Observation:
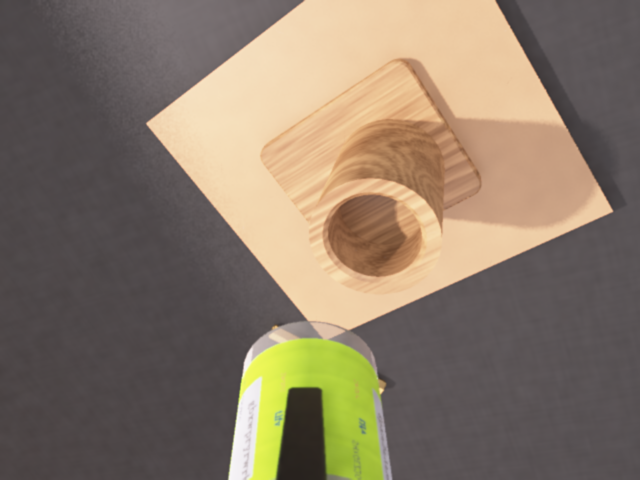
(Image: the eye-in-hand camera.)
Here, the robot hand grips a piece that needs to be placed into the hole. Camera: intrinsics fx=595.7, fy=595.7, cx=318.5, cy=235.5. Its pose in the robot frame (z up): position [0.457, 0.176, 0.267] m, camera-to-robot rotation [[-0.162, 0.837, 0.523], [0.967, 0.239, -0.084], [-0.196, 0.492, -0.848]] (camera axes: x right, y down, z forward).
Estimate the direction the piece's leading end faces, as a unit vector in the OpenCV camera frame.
[-0.01, -0.51, 0.86]

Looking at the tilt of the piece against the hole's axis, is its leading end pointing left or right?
left

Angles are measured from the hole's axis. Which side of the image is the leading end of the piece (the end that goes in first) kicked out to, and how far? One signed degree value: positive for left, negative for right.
12°

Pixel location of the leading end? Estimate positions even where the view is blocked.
(310, 367)

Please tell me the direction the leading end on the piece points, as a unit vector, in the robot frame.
[0.02, -0.21, -0.98]

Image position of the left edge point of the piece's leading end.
(253, 359)

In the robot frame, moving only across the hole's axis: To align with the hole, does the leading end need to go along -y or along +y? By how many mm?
+y, 8 mm

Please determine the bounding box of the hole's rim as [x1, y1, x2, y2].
[327, 197, 421, 279]

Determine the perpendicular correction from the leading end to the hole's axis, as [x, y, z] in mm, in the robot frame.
[3.3, 8.3, 0.0]

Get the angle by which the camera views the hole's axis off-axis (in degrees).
31°

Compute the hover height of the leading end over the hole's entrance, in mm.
75 mm

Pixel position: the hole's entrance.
(373, 239)

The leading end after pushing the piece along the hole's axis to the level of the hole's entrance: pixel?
(353, 226)

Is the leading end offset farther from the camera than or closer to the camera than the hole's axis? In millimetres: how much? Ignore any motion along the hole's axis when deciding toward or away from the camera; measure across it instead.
closer, 3 mm

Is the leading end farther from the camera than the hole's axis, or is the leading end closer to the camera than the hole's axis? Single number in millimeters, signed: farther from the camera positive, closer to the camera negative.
-3

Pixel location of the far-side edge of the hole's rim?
(363, 277)
